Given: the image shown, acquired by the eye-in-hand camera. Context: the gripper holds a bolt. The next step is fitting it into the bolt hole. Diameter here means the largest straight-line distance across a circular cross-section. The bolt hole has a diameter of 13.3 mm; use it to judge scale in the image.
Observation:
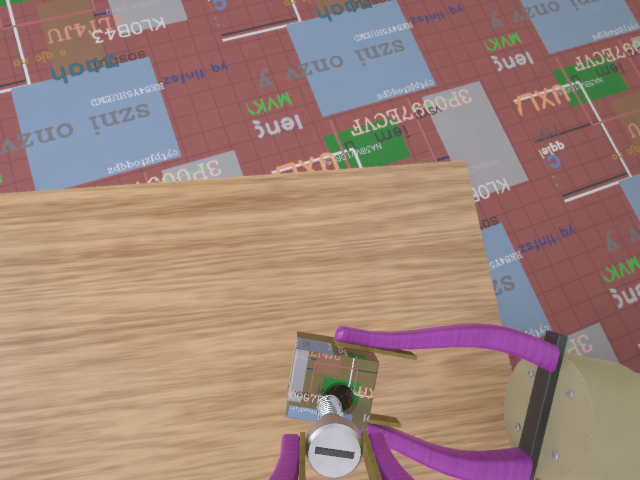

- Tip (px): (329, 406)
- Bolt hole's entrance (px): (340, 399)
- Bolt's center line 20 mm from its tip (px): (331, 427)
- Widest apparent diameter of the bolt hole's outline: 28 px
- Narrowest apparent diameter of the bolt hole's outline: 27 px
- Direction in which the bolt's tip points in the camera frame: [-0.04, -0.11, 0.99]
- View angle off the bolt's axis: 26.0°
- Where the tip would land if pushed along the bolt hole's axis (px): (328, 405)
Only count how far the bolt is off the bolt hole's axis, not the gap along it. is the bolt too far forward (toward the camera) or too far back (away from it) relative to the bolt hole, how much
too far back, 2.1 mm
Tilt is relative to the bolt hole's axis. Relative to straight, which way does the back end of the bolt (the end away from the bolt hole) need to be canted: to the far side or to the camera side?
Camera side
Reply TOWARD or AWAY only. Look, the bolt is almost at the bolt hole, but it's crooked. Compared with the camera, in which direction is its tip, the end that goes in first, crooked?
TOWARD
